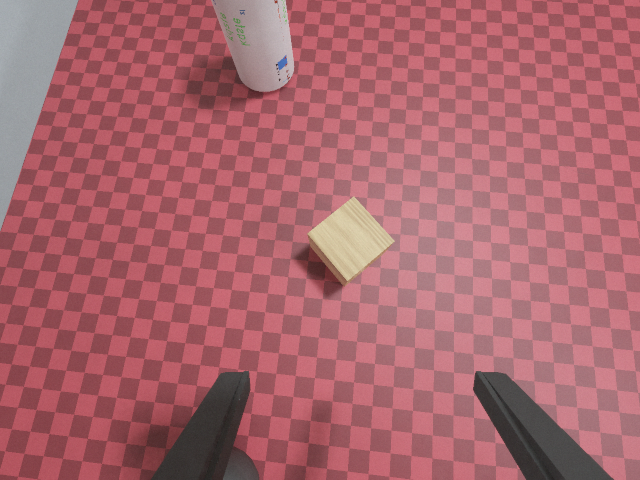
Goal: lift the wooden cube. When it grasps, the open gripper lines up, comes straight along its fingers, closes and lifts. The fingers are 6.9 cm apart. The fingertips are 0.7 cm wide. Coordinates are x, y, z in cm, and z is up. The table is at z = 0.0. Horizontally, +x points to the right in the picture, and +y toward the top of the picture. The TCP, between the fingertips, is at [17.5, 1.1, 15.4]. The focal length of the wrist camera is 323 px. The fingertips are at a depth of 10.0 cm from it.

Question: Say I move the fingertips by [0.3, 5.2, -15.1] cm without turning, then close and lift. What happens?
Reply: It slips out as the fingers close.

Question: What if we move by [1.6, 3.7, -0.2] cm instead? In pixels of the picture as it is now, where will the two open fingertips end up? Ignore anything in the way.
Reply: [301, 264] and [506, 262]

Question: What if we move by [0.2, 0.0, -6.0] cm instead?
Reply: [282, 356] and [423, 356]

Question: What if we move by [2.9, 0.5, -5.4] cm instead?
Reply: [337, 346] and [483, 346]

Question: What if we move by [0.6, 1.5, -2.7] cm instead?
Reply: [282, 327] and [454, 327]

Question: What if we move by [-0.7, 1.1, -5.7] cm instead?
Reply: [265, 333] and [405, 332]

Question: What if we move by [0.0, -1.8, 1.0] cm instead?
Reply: [238, 458] and [497, 460]

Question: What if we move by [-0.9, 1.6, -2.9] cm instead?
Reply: [246, 323] and [415, 323]

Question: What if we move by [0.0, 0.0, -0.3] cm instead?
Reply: [252, 377] and [469, 378]
